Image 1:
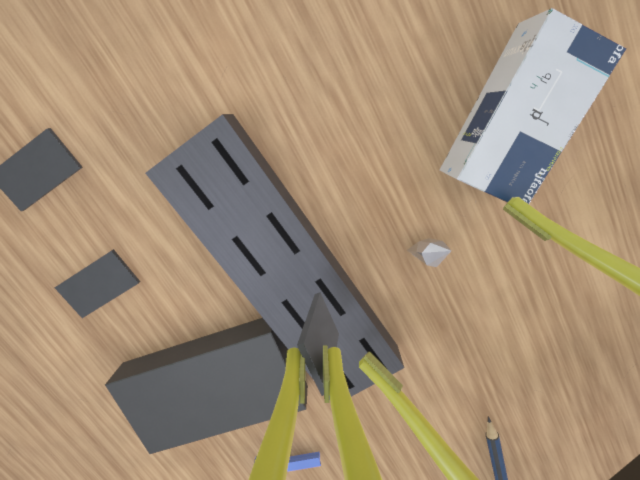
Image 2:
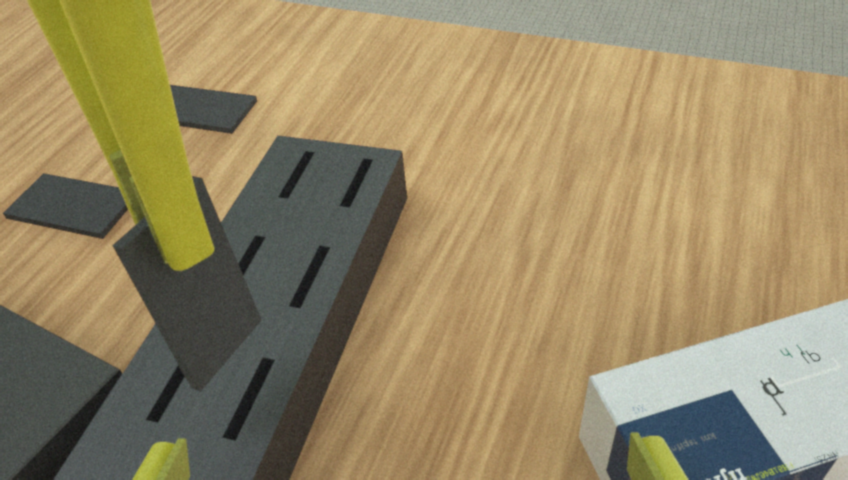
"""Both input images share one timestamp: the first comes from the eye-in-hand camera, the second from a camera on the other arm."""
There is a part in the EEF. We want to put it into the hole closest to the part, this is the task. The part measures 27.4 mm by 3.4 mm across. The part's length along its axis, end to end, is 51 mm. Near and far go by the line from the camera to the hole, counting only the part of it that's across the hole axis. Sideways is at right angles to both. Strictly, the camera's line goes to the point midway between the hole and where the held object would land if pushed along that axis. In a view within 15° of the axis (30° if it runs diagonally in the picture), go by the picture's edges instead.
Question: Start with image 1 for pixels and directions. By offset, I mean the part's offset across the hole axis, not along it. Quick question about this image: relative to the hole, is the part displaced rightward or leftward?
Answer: It's displaced leftward.

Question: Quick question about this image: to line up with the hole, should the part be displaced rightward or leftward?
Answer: It should be displaced rightward.

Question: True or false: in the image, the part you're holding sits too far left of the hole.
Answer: True

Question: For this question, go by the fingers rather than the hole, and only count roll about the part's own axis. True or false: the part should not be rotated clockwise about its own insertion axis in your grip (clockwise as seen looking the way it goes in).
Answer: False

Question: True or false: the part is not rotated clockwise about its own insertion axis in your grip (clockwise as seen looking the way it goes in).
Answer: True

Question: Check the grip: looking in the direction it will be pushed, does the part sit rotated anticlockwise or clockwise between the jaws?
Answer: It sits rotated anticlockwise between the jaws.

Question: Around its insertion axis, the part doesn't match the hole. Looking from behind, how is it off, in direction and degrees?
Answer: Clockwise by 11°

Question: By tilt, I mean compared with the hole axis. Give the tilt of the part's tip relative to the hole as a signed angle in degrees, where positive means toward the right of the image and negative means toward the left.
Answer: +7°
